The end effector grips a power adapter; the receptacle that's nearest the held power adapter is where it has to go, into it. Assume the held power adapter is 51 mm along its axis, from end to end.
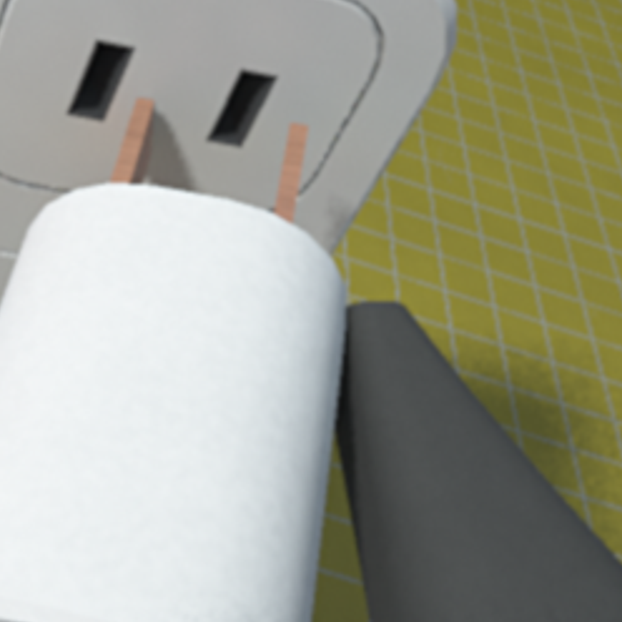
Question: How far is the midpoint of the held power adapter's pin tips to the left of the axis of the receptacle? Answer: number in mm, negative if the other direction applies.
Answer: -3

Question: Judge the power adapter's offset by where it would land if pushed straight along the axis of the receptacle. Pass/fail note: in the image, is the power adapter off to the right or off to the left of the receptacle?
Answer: Off to the right

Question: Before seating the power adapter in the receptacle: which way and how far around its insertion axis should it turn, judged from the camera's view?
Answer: clockwise 17°

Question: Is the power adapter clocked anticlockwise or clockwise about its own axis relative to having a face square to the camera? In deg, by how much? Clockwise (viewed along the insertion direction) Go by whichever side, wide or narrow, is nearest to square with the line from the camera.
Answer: 5° anticlockwise

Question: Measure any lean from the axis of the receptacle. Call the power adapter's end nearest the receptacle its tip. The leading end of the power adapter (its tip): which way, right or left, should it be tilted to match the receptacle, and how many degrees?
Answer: Left, 18°

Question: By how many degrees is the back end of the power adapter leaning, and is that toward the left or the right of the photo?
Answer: 18°, toward the left.

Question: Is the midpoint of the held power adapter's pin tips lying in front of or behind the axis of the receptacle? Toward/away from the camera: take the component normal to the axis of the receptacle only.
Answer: behind

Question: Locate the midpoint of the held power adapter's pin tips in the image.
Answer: [219, 136]

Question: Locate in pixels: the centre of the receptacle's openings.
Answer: [171, 95]

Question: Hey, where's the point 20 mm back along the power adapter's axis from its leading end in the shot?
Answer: [176, 316]

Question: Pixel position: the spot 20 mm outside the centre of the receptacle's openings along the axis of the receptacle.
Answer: [211, 270]

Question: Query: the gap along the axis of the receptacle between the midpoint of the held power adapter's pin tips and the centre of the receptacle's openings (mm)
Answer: 2

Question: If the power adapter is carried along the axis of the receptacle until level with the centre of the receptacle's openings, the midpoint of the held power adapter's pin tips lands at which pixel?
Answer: [214, 117]
